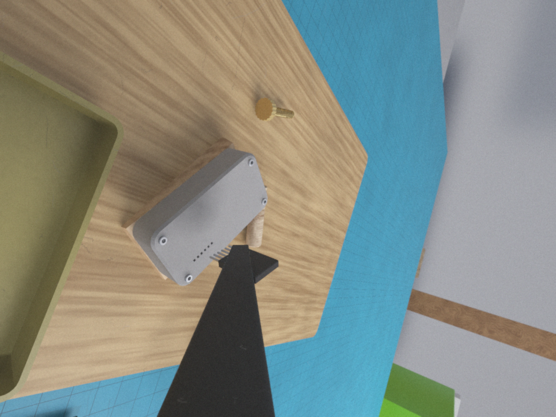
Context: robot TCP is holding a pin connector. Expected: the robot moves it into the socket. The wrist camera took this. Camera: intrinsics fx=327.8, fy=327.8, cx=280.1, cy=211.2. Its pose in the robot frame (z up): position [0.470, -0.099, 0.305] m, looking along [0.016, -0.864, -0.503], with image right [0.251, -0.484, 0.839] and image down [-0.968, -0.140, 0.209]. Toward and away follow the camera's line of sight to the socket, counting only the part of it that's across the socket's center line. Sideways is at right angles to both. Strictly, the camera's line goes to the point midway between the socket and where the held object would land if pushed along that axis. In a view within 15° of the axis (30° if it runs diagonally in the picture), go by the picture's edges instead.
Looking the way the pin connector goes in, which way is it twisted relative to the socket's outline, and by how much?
Clockwise, 21°
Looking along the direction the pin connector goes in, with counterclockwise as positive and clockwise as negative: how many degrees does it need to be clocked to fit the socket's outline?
21°
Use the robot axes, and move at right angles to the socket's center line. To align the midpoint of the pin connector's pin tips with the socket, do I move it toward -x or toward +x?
-x
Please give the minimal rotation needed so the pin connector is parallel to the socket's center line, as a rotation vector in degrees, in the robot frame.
[0, -3, 0]
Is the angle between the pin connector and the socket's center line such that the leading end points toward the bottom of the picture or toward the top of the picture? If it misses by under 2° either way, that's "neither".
down
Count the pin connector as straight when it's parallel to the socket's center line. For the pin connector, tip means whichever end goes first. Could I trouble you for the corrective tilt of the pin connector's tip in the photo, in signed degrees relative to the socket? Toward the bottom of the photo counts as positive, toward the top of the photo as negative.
-3°
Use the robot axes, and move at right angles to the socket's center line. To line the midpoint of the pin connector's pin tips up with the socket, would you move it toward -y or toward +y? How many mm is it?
-y, 0.1 mm
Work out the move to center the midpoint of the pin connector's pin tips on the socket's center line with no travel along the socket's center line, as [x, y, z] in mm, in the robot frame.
[-4.0, -0.1, -0.3]
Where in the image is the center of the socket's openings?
(203, 251)
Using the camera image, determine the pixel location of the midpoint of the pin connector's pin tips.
(219, 251)
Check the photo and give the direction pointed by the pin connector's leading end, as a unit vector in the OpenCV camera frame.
[-0.79, -0.22, 0.57]
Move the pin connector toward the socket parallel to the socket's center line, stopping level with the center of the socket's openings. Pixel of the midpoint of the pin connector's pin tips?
(205, 244)
